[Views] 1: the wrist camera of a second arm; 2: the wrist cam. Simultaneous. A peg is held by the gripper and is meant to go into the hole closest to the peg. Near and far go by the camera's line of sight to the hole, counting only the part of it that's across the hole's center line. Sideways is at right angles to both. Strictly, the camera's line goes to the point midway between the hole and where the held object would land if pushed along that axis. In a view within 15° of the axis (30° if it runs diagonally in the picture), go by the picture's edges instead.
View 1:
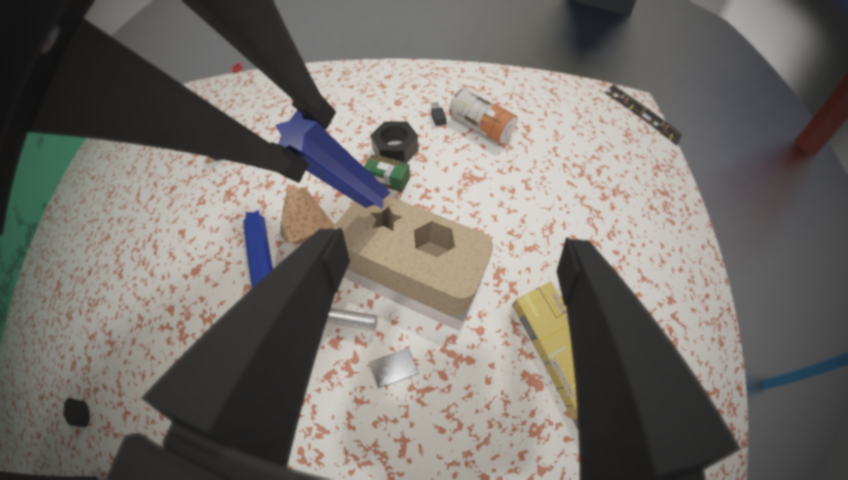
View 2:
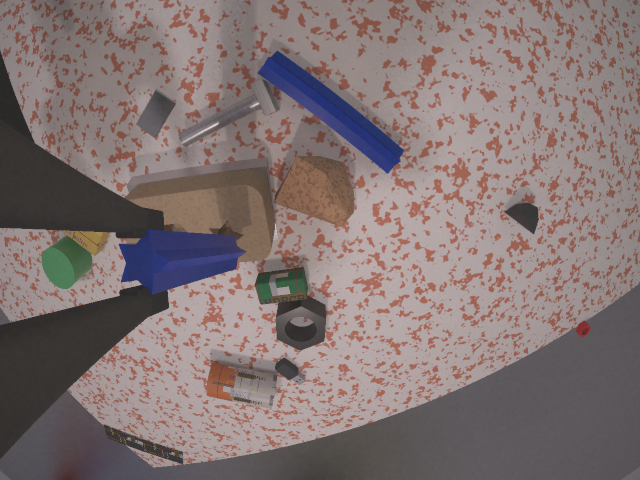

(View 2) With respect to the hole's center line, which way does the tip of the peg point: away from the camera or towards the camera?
away

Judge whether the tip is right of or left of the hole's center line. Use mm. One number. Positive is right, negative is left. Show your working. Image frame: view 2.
Tip at [230, 252], hole at [225, 236]
Gap along the axis ≈ 18.9 mm
Pushed straight in, it lands at [235, 236]
Its miss has a component of 9.2 px right
Scale that way ≈ 1.51 px/mm
Offset = 9.2 / 1.51 = 6.1 mm
Answer: 6.1

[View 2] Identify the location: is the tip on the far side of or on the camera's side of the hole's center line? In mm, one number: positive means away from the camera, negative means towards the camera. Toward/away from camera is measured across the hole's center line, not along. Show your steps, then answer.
View 2: tip at [230, 252], hole at [225, 236]
View 1: tip at [376, 196], hole at [385, 218]
Let g be the gap along the axis, d the offset away from view 2's camera, and s the offset to the right in view 2
s ≈ 6.1 mm
In view 2 it looks 7.8 mm out along the axis: 0.57 g + 0.82 d - 0.02 s = 7.8
In view 1 it looks -6.0 mm across the axis (right is positive): 0.86 d - 0.5 s = -6.0
Solving: g = 18.8 mm, d = -3.4 mm
Answer: -3.4
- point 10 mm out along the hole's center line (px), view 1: [385, 209]
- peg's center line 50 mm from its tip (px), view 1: [347, 173]
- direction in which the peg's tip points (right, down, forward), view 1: [0.17, 0.12, 0.98]
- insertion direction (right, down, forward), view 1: [-0.07, 0.60, 0.80]
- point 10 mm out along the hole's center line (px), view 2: [222, 245]
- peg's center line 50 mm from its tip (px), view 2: [201, 255]
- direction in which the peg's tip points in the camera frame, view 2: [0.02, 0.01, 1.00]
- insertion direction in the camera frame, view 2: [-0.02, -0.54, 0.84]
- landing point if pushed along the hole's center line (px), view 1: [377, 214]

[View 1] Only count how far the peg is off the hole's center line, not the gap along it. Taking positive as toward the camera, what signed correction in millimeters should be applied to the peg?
+3.7 mm

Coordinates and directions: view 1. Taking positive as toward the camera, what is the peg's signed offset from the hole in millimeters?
-3.7 mm

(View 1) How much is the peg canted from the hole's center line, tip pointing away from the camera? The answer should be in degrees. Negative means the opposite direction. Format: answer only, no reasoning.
29

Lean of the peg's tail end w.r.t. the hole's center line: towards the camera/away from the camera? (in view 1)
towards
